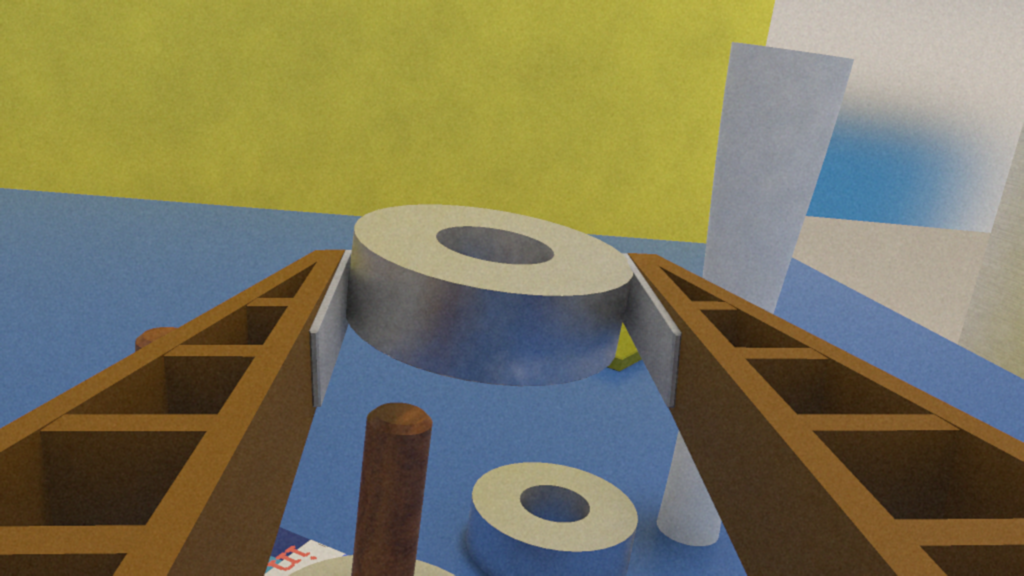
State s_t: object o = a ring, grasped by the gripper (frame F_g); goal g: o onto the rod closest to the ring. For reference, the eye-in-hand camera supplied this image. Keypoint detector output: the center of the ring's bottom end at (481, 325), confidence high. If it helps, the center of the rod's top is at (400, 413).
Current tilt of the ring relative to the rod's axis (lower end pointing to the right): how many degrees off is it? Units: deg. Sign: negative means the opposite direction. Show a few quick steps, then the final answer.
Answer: Lower end at (481, 325)
10 mm back along its center line: (492, 264)
If it were straight, that would be at (490, 263)
The difference has a component of 1.7 px to the right
At about 6.61 px/mm, that's 1.7 / 6.61 = 0.3 mm
Its top leans asin(0.3 / 10) = 2° that way, so its lower end points to the left
So: -2
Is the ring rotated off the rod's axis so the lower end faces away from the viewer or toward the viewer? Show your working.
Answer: Lower end at (481, 325)
10 mm back along its center line: (492, 264)
If it were straight, that would be at (490, 263)
The difference has a component of 0.7 px toward the viewer
At about 1.75 px/mm, that's 0.7 / 1.75 = 0.4 mm
Its top leans asin(0.4 / 10) = 2° that way, so its lower end points away from the viewer
So: away
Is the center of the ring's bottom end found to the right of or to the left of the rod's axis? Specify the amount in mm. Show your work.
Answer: Lower end at (481, 325), rod at (400, 413)
Gap along the axis ≈ 16.1 mm
Pushed straight on, it lands at (469, 420)
Its miss has a component of 69.0 px to the right
Scale that way ≈ 6.3 px/mm
Offset = 69.0 / 6.3 = 11.0 mm
So: 11.0 mm right
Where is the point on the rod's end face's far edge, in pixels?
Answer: (402, 402)
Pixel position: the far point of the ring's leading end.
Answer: (482, 282)
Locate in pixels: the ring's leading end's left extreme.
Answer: (346, 306)
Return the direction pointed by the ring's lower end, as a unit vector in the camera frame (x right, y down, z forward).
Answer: [-0.16, 0.93, 0.32]
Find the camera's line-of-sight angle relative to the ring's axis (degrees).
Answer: 69
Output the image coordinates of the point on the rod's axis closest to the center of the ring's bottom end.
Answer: (411, 318)
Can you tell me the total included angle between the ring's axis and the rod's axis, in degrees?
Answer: 3
